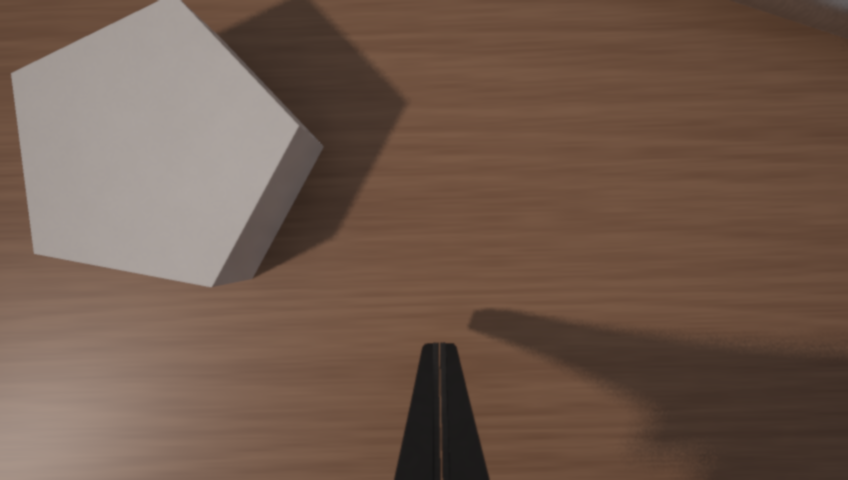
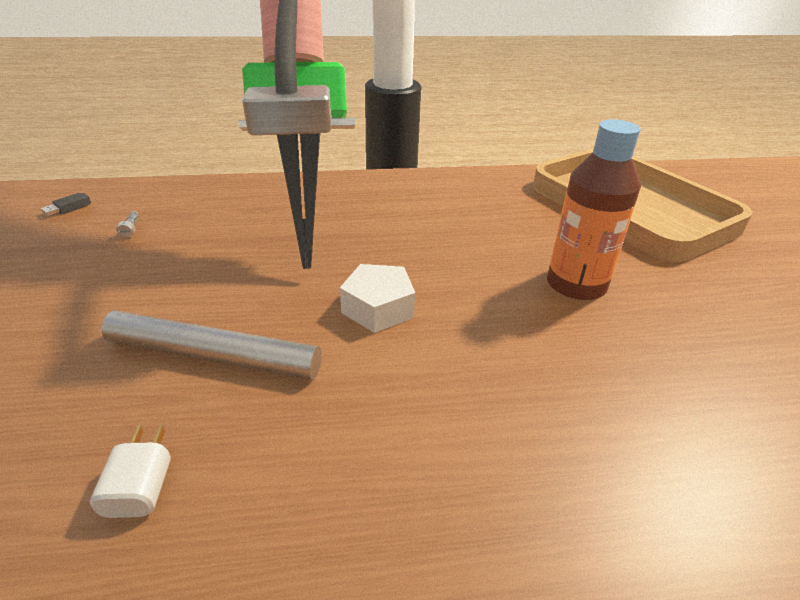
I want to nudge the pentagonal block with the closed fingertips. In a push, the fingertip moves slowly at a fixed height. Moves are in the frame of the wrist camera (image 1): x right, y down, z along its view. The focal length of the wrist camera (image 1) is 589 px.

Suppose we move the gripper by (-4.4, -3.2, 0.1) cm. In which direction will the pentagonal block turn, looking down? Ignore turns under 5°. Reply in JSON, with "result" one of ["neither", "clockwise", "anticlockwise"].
{"result": "neither"}

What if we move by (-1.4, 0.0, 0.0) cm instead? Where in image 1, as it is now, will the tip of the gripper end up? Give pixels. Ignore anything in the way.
(373, 349)
